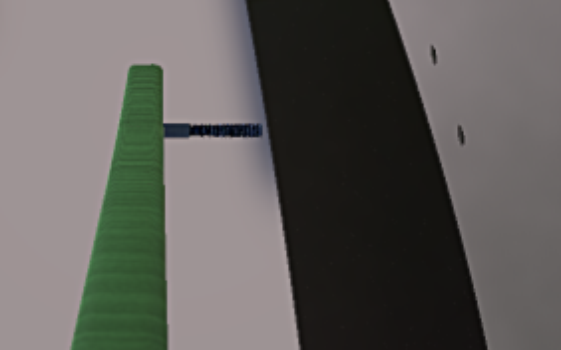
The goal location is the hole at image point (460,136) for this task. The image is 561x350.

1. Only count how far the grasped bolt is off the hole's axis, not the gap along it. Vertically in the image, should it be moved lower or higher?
Lower
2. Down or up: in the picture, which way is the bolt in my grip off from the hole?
up
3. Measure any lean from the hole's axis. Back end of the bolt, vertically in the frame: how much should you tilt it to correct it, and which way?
8.6°, down
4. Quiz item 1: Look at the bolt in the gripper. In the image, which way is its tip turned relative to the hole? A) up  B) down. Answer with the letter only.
B
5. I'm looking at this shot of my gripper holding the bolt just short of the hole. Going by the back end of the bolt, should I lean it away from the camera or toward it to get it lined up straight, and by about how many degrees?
Away from the camera, 8.0°
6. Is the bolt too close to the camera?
No.
